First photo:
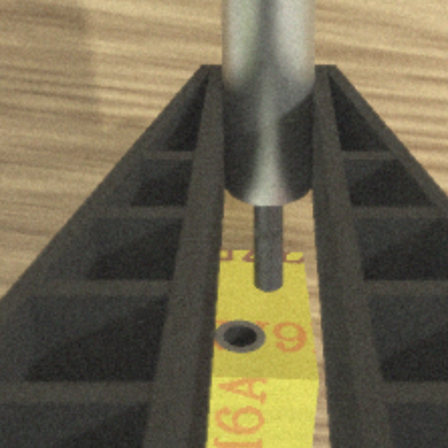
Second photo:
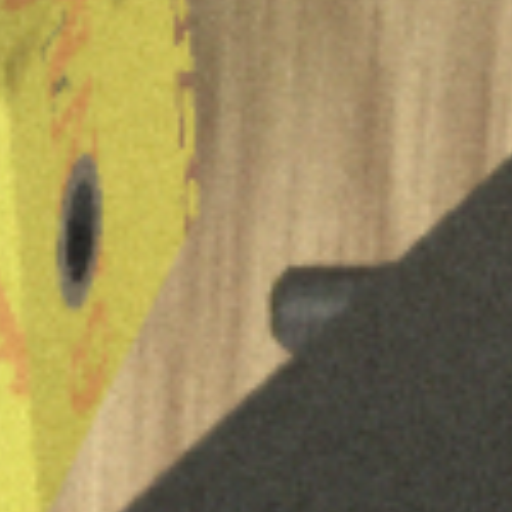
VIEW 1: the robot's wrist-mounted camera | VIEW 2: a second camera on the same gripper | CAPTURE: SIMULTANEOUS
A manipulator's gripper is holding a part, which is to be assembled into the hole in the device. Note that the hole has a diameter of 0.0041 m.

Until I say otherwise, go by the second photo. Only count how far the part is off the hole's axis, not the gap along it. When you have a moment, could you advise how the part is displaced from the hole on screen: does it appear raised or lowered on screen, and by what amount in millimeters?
Lowered, 3.0 mm
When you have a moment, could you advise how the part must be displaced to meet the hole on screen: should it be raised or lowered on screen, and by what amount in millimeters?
Raised, 3.0 mm
